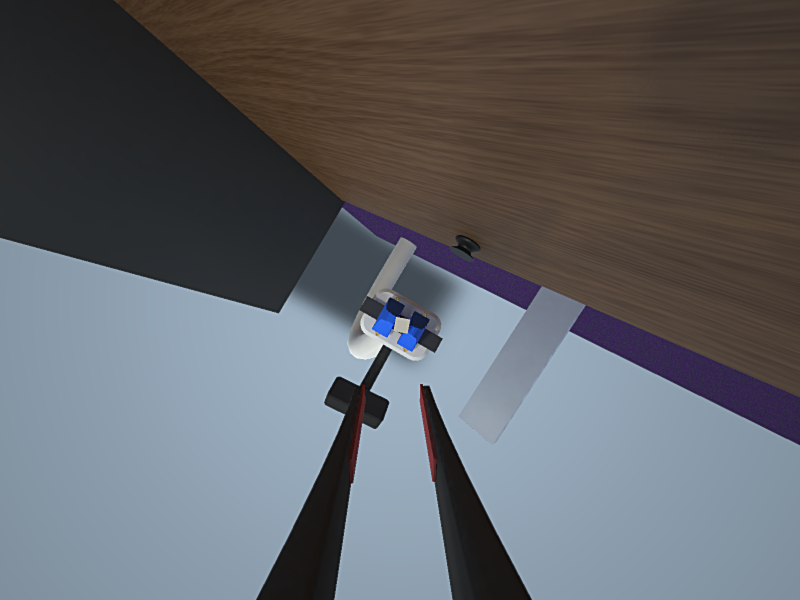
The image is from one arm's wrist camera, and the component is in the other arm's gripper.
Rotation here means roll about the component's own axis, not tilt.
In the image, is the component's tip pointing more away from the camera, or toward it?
toward

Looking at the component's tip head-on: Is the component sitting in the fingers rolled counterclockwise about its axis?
yes

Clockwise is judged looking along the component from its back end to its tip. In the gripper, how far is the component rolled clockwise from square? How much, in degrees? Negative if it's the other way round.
18.8
